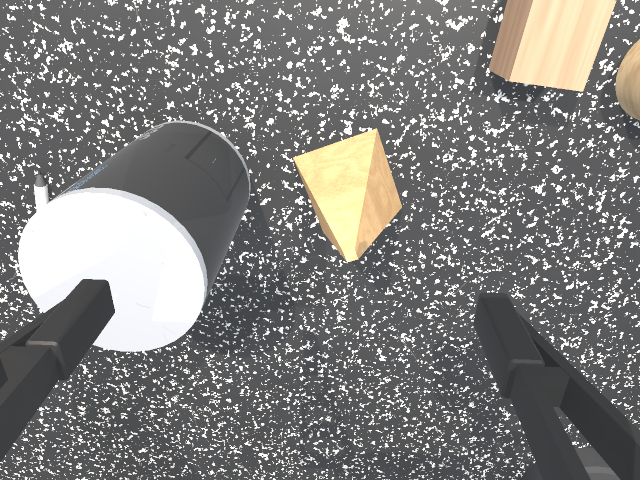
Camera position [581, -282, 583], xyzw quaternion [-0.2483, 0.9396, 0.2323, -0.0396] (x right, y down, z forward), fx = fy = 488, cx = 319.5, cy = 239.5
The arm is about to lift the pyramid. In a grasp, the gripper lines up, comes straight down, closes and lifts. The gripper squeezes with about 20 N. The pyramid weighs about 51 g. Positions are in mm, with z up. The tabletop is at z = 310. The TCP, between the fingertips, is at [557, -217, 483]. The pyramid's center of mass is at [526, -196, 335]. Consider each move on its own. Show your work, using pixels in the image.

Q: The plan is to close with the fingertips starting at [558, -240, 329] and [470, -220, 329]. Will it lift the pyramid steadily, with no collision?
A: Open fingertips: [339, 96] and [457, 208]
Their height above the table: 19 mm
Way in: clear.
Between the pads: nothing. They close 4 mm to the side of it.
Answer: No.

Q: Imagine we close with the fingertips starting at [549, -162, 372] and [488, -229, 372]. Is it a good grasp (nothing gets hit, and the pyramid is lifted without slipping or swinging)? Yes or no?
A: Open fingertips: [275, 260] and [455, 210]
Their height above the table: 62 mm
Way in: clear.
The fingers overlap it by 27 mm from their tips.
Width at the pads: 18 mm
Once gripped, the pads press on it about 15° from head-on.
Weight: about 51 g
Center of mass: [349, 198], 6 mm horizontally from the middle of where it's gripped
The pads can hold that.
Answer: Yes

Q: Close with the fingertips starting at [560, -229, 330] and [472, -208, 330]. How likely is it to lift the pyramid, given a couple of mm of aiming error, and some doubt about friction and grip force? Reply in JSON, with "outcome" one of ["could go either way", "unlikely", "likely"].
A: Open fingertips: [324, 114] and [441, 222]
Their height above the table: 20 mm
Way in: clear.
The fingers overlap it by 20 mm from their tips.
They meet a corner or a slope.
That's too steep for friction to hold.
Answer: {"outcome": "unlikely"}

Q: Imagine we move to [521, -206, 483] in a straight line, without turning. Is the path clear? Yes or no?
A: Path of the gripper's tip: [292, 302] to [391, 387]
Height above the table: 173 mm to 173 mm
Nothing is in the way.
Answer: Yes

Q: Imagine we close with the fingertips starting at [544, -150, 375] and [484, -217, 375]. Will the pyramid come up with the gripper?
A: Open fingertips: [272, 286] and [449, 238]
Their height above the table: 65 mm
Way in: clear.
Between the pads: nothing. They close 5 mm to the side of it.
Answer: No.

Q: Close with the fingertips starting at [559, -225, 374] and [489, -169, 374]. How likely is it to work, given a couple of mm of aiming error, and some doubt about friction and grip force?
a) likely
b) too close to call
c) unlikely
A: Open fingertips: [317, 145] and [385, 304]
Their height above the table: 64 mm
Way in: clear.
The fingers overlap it by 25 mm from their tips.
Width at the pads: 17 mm
Once gripped, the pads press on it about 15° from head-on.
Weight: about 51 g
Center of mass: [349, 198], 2 mm horizontally from the middle of where it's gripped
The pads can hold that.
Answer: a

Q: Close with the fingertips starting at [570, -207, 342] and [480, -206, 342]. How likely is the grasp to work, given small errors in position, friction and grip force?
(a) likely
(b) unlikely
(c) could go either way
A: Open fingertips: [286, 146] and [431, 229]
Their height above the table: 32 mm
Way in: clear.
The fingers overlap it by 48 mm from their tips.
They meet a corner or a slope.
That's too steep for friction to hold.
Answer: b

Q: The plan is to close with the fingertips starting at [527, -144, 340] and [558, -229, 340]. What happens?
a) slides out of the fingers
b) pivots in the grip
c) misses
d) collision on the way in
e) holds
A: Open fingertips: [302, 273] and [326, 120]
Their height above the table: 30 mm
Way in: clear.
The fingers overlap it by 23 mm from their tips.
They meet a corner or a slope.
That's too steep for friction to hold.
Answer: a
